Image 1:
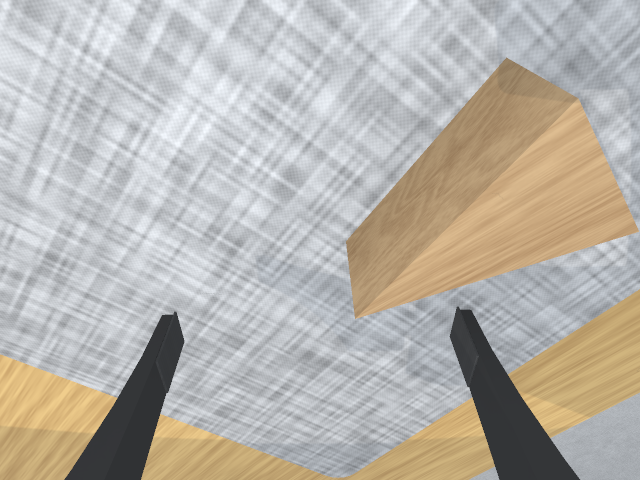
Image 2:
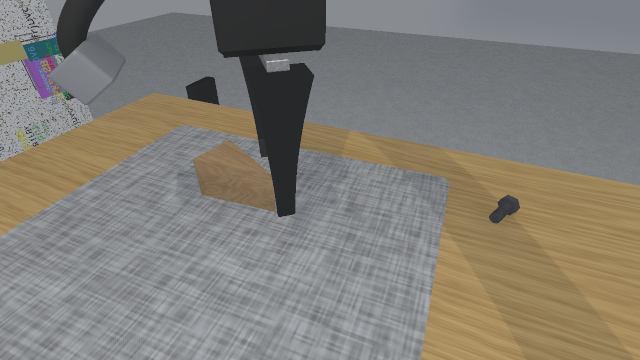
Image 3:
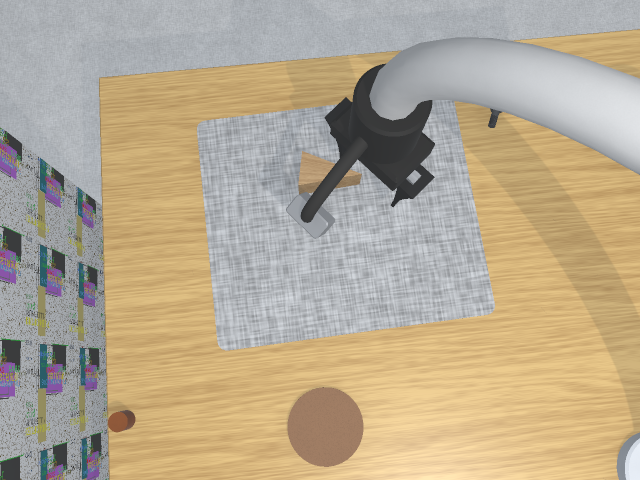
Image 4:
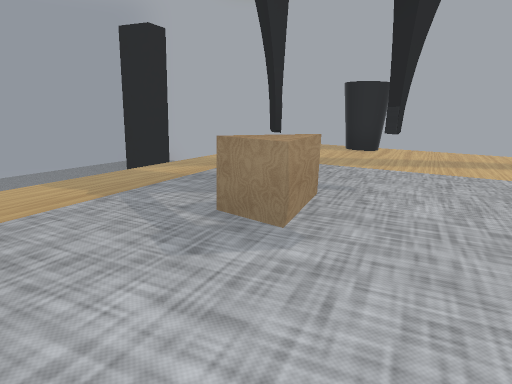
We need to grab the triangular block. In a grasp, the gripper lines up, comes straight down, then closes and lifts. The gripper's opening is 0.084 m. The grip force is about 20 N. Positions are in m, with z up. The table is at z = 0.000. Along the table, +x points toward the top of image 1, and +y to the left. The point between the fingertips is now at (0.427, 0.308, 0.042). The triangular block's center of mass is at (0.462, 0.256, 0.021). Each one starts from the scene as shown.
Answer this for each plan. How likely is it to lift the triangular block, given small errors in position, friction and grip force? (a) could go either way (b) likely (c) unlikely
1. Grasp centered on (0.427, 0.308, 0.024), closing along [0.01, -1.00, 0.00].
c
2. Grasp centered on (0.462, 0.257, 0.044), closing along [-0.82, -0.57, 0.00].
c
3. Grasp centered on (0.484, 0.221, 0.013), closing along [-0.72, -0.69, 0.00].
c
